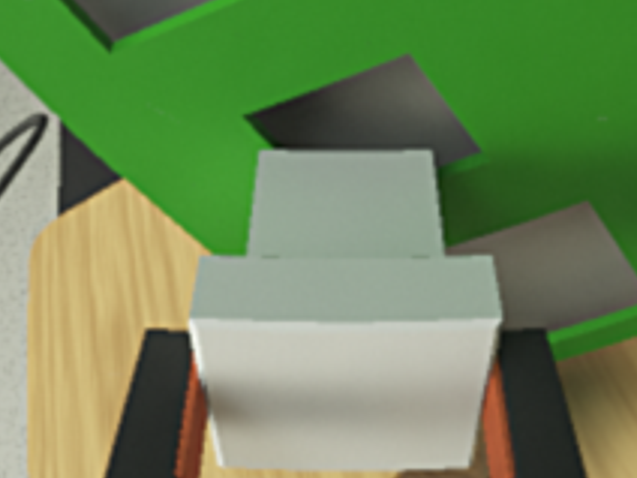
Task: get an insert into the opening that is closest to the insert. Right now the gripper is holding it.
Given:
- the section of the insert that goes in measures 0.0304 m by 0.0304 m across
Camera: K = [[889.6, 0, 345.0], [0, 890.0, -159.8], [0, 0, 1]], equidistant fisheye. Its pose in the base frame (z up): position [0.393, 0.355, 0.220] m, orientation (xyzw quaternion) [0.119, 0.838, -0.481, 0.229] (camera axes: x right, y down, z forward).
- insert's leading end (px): [345, 211]
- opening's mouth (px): [369, 141]
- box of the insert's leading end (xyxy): [259, 150, 431, 263]
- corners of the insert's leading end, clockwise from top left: [259, 150], [431, 150], [422, 263], [268, 263]
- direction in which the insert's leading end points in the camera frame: [0.00, -0.36, 0.93]
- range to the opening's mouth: 15.9 cm
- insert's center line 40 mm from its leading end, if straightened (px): [340, 405]
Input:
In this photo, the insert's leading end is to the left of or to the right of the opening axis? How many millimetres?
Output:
left, 4 mm
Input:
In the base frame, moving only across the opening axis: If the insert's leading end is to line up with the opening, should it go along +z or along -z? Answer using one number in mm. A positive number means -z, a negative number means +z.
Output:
-13
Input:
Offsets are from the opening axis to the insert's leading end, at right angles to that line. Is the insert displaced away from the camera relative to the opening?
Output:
Yes
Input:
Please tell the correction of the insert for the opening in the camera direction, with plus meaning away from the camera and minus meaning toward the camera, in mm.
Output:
-17 mm
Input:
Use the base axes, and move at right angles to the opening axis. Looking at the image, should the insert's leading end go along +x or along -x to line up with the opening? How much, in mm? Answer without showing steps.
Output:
-x, 12 mm
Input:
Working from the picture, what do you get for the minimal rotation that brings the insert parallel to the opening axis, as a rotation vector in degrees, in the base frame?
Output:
[-8, 0, -6]
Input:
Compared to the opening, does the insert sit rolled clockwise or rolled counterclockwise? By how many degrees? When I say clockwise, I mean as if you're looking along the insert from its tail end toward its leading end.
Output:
clockwise, 30 deg
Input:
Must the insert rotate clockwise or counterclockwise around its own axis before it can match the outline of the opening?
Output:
counterclockwise
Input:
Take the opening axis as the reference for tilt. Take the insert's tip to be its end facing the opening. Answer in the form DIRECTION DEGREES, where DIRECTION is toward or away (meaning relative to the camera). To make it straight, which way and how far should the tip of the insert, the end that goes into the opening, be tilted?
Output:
toward 10
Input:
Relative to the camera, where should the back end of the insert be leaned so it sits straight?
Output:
Away from the camera
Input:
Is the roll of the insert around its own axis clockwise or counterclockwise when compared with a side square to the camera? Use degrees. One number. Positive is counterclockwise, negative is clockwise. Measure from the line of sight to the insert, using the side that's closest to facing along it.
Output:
0
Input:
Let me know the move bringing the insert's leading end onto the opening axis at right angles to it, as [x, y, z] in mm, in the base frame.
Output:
[-12.2, 0.0, 13.0]
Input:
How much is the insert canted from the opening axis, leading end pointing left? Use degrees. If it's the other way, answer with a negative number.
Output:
1
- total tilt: 10 deg
